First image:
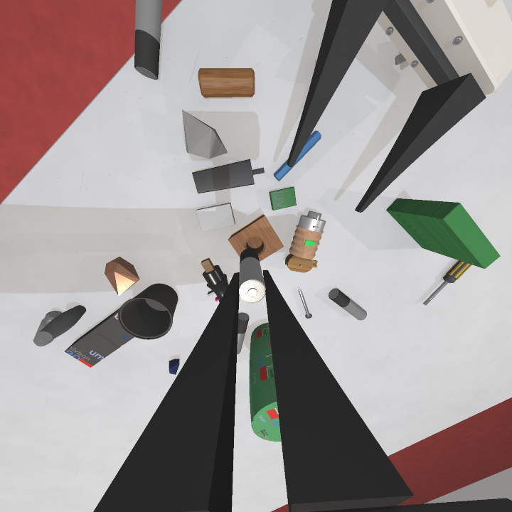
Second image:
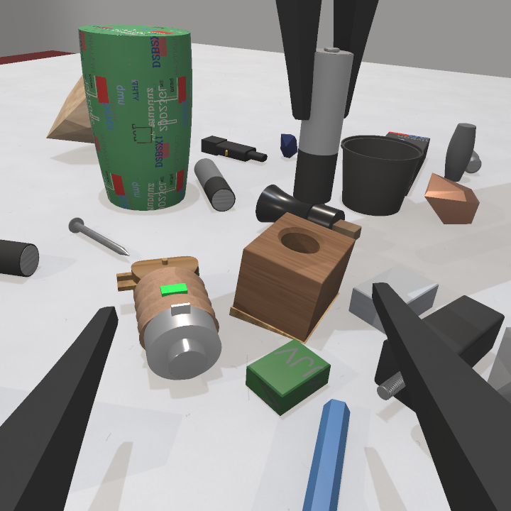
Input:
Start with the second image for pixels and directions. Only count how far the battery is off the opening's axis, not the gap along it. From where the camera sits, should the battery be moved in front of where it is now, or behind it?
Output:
in front
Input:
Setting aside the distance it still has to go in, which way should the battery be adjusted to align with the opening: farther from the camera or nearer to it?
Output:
Nearer
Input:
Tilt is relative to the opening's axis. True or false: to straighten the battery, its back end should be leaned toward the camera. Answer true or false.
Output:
true
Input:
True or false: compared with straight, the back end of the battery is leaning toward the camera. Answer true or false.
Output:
false
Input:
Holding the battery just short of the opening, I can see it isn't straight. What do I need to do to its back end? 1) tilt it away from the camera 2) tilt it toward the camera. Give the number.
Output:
2
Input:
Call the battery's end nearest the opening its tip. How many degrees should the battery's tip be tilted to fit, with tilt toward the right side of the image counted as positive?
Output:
-6.4°
